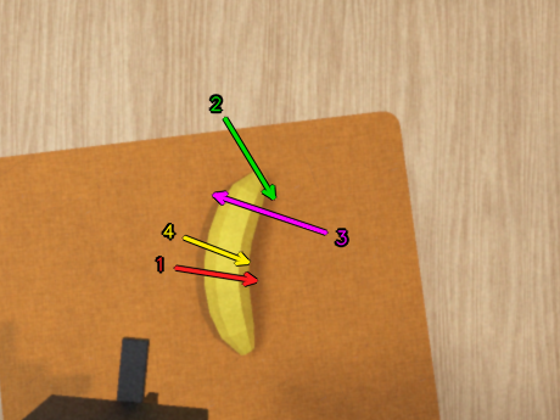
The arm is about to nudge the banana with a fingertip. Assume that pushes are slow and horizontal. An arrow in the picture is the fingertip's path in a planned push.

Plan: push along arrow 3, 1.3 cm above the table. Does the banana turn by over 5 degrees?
Yes.
